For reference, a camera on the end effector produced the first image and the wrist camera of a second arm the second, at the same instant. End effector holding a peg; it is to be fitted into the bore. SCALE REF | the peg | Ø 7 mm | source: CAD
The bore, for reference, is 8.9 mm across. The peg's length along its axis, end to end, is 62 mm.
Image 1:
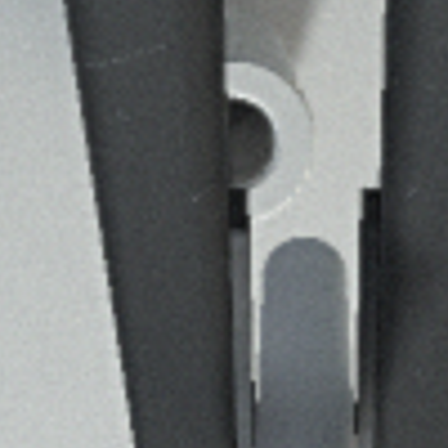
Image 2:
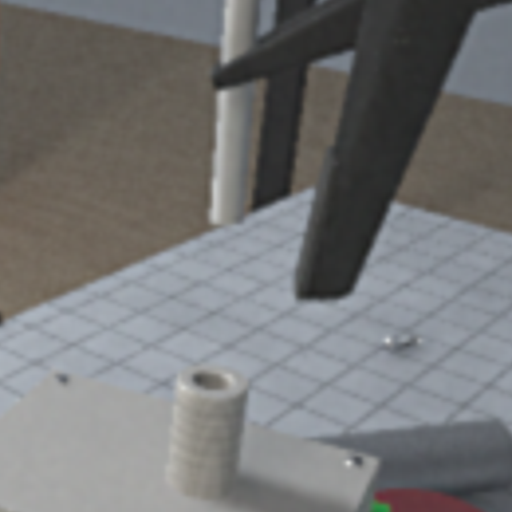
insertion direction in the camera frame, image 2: [-0.04, 0.90, 0.43]
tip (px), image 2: [227, 221]
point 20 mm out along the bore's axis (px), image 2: [222, 302]
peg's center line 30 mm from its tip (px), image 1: [304, 422]
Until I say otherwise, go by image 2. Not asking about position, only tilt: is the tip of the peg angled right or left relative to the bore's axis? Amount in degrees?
right, 2.2°
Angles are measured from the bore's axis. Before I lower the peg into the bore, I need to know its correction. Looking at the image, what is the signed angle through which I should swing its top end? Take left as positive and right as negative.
-2.2°
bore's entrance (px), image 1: [231, 143]
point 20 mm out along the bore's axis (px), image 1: [245, 198]
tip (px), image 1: [304, 277]
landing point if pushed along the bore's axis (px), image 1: [265, 151]
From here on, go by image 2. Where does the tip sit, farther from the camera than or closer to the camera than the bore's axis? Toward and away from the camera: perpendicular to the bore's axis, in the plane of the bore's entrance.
closer
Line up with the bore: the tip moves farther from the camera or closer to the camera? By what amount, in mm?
farther, 3.4 mm
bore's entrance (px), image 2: [213, 380]
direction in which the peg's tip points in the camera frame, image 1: [0.01, -0.44, 0.90]
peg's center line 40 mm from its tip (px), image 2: [241, 30]
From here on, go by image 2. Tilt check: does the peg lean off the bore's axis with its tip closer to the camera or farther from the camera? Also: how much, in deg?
closer, 5.4°
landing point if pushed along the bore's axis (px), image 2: [208, 386]
